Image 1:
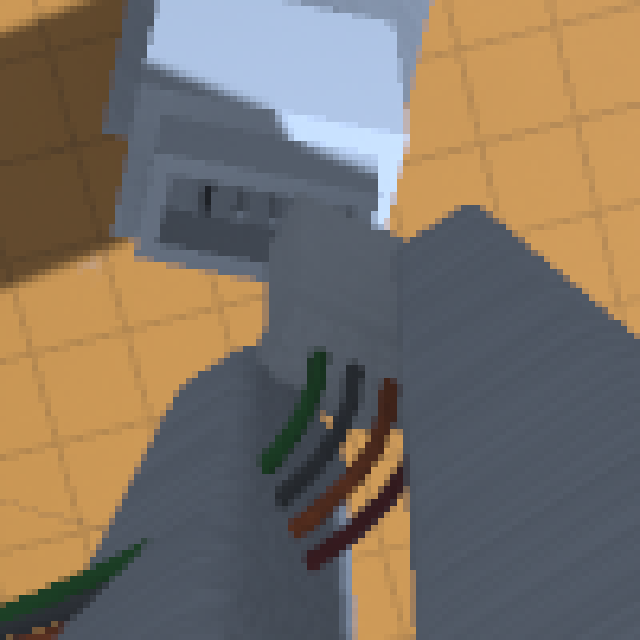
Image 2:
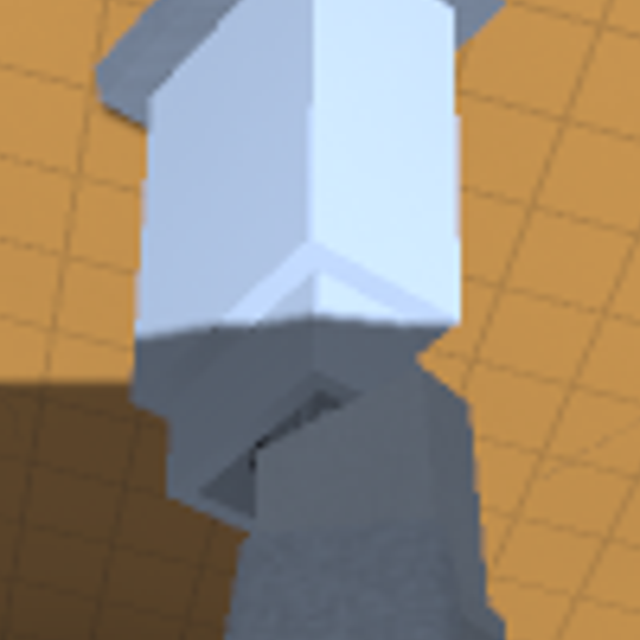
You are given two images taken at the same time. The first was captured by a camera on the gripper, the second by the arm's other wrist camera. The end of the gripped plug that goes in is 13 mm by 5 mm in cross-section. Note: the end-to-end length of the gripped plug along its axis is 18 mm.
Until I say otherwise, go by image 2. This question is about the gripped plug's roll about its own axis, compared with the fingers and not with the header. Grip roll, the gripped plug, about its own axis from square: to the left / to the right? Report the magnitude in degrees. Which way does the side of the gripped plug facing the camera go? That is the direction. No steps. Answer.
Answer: Left, 29°
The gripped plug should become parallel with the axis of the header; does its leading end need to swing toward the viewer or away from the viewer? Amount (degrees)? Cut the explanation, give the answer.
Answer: Away, 2°
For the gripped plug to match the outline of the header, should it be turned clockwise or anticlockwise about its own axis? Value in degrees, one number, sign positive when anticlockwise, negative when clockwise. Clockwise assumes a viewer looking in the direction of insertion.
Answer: 14
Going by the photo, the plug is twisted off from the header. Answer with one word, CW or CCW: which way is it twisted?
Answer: CW
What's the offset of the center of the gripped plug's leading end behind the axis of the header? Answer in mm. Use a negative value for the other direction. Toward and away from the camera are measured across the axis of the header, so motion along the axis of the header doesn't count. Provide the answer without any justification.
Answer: -7
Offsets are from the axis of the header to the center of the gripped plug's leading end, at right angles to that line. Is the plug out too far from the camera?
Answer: No
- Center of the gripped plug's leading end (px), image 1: x=365, y=254
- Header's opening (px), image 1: x=256, y=226
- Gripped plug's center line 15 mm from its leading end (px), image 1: x=370, y=356
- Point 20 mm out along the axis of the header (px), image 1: x=249, y=344
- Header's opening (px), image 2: x=289, y=459
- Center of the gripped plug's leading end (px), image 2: x=360, y=424
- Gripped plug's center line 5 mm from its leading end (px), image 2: x=365, y=490
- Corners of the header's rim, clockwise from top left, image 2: x=196, y=493, x=318, y=390, x=387, y=424, x=262, y=523
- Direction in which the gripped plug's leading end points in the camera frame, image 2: [-0.06, -0.88, 0.48]
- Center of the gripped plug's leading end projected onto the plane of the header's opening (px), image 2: x=360, y=396
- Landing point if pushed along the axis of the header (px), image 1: x=364, y=242
